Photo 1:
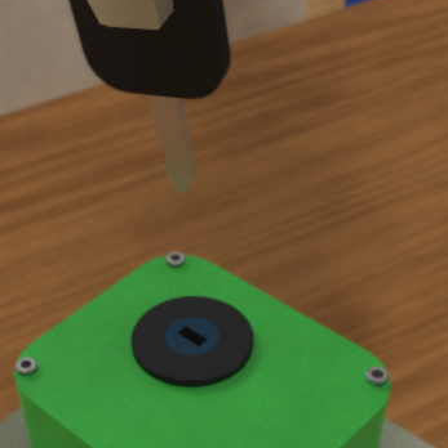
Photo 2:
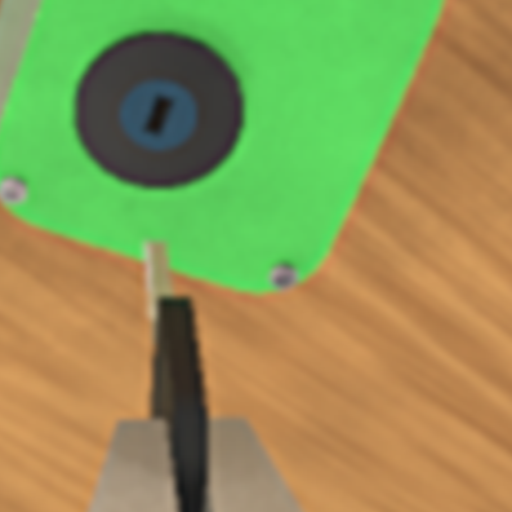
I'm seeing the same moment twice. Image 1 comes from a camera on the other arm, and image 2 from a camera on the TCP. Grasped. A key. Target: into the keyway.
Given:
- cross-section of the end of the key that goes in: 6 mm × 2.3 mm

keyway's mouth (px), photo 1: (192, 336)
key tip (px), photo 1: (183, 188)
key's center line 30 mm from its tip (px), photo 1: (153, 47)
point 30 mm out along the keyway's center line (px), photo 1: (189, 229)
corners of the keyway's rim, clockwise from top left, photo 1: (176, 332), (185, 325), (207, 339), (198, 346)
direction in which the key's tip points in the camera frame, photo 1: [0.21, 0.65, 0.73]
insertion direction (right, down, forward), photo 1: [0.07, 0.69, 0.72]
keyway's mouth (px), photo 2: (158, 115)
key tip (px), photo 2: (154, 246)
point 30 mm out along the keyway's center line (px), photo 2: (154, 204)
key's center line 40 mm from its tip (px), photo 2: (179, 473)
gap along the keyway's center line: 40 mm
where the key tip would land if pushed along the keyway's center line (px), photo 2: (160, 120)
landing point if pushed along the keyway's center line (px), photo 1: (187, 335)
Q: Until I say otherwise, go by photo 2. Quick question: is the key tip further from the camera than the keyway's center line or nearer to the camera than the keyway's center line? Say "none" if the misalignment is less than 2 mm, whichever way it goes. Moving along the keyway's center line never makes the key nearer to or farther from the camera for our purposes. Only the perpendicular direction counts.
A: none
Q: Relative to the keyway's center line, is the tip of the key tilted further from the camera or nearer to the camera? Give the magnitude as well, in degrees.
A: nearer, 6.4 degrees
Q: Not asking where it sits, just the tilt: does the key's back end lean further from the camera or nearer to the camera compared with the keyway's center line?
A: further
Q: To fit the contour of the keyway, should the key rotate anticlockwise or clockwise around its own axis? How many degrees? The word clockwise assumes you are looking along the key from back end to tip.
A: clockwise, 17.7 degrees
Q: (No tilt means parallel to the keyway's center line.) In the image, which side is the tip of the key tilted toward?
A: Left
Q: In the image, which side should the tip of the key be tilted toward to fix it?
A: Right
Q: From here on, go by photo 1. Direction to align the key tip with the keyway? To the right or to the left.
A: right
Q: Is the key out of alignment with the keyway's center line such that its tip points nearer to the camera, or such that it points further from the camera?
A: further
